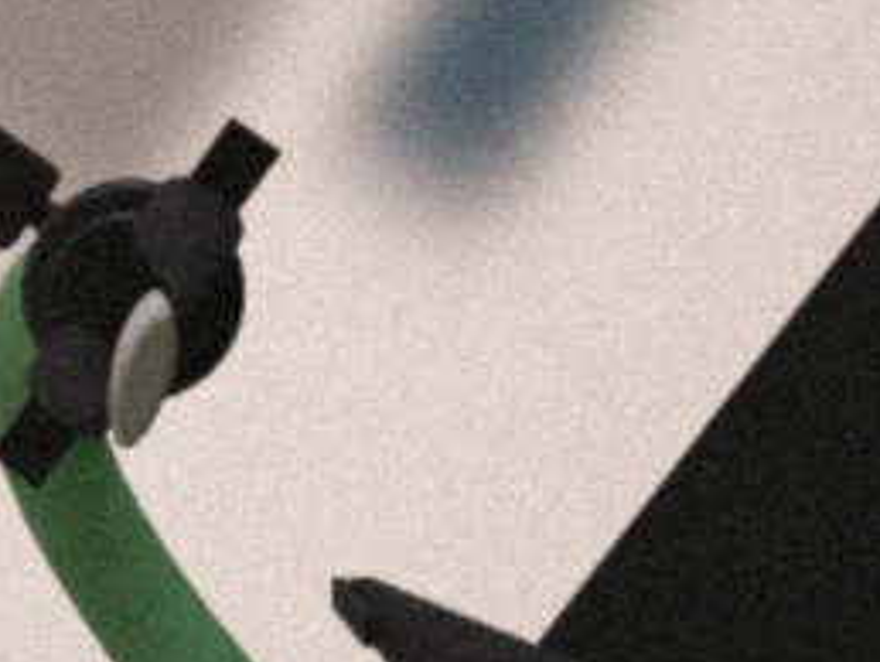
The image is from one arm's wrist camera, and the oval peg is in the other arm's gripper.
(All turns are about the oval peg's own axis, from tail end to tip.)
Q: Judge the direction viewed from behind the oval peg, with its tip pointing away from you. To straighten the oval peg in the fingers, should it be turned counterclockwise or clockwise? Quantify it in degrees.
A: counterclockwise, 18°
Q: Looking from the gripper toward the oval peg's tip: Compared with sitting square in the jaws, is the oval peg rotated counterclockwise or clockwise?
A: clockwise
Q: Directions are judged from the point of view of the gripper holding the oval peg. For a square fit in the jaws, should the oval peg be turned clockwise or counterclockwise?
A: counterclockwise
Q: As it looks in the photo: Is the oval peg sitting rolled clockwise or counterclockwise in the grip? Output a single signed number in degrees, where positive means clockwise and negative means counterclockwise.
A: -18
